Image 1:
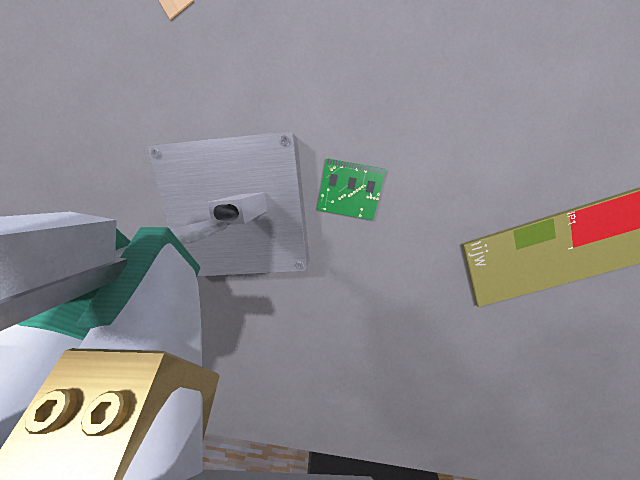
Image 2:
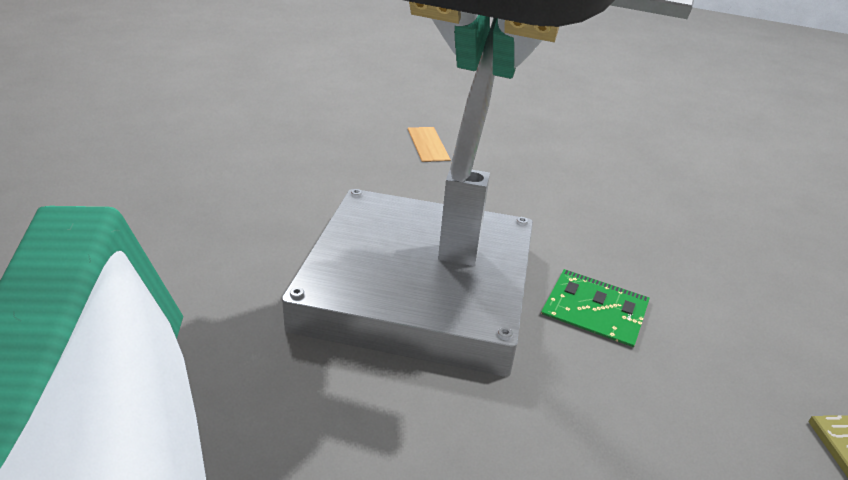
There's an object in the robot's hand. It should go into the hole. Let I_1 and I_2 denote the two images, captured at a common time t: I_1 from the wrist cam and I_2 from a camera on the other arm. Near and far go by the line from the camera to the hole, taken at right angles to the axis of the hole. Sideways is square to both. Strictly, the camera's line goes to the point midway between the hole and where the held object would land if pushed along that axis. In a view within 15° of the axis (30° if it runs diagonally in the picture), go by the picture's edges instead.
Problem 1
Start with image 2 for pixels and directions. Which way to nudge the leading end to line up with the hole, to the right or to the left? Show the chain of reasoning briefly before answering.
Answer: Leading end at [458, 179], hole at [468, 176]
Gap along the axis ≈ 0.5 mm
Pushed straight in, it lands at [458, 180]
Its miss has a component of 9.7 px to the left
Scale that way ≈ 2.3 px/mm
Offset = 9.7 / 2.3 = 4.2 mm
Answer: Right
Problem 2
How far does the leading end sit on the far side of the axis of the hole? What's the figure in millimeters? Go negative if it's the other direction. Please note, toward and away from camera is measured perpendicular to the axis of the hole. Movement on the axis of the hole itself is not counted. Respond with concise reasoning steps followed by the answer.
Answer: Image 2: leading end at [458, 179], hole at [468, 176]
Image 1: leading end at [220, 223], hole at [226, 212]
Let g be the gap along the axis, d the offset away from image 2's camera, and s the offset to the right in image 2
s ≈ -4.2 mm
In image 2 it looks -2.0 mm out along the axis: 0.88 g + 0.48 d = -2.0
In image 1 it looks 4.1 mm across the axis (down is positive): -0.99 d + 0.16 s = 4.1
Solving: g = 0.4 mm, d = -4.8 mm
Answer: -4.8
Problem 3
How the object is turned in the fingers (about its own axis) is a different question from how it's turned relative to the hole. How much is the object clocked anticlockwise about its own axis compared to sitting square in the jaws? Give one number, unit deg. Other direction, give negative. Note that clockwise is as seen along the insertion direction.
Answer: -10
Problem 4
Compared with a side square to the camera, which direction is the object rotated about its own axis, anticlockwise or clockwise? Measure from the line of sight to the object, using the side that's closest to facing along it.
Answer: Clockwise
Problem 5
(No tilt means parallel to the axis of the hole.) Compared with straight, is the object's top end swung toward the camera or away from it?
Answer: The top end is swung away from the camera.
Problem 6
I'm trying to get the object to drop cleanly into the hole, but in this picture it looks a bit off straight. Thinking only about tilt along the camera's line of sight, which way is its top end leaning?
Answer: Away from the camera
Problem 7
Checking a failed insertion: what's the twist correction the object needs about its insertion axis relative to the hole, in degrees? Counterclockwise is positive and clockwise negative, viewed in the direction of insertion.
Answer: 16°
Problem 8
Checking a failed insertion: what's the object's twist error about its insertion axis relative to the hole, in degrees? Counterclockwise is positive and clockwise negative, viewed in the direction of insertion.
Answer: -16°
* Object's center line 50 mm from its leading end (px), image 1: [162, 242]
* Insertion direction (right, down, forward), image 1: [0.06, -0.28, 0.96]
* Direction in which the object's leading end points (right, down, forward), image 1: [-0.05, -0.19, 0.98]
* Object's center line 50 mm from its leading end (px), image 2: [487, 66]
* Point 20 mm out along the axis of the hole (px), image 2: [473, 134]
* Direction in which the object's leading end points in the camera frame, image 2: [-0.20, 0.83, 0.52]
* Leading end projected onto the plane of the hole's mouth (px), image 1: [221, 223]
